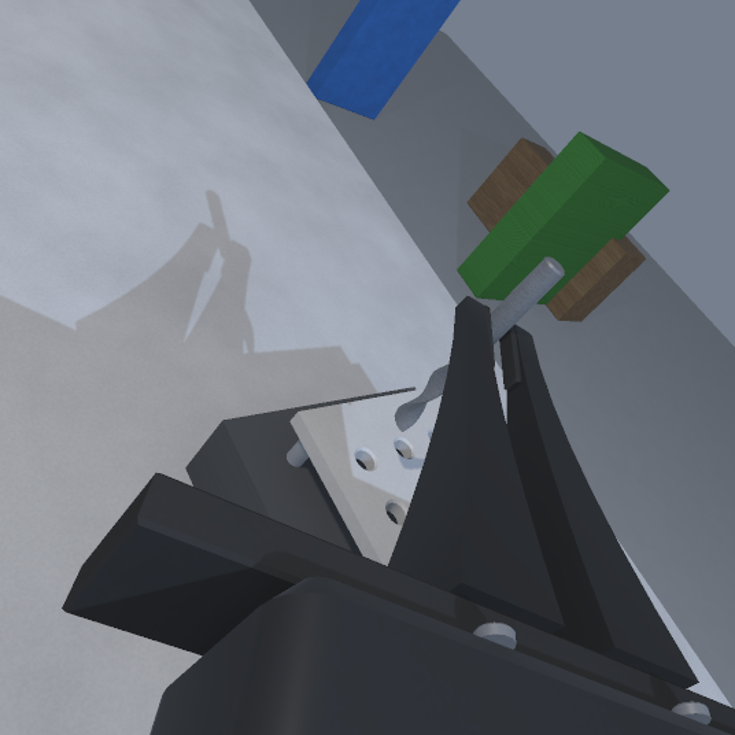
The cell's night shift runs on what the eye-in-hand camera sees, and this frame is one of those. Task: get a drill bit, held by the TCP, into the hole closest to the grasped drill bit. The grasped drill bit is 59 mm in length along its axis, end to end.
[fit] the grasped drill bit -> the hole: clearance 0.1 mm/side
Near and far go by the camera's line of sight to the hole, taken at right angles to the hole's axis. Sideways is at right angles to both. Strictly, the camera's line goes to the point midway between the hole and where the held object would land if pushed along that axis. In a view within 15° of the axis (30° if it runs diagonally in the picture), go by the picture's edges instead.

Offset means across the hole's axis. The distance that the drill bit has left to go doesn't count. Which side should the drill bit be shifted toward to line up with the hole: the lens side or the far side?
the lens side
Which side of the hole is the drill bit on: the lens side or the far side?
the far side
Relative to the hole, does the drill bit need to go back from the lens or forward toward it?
Forward toward the lens, 1.7 mm.
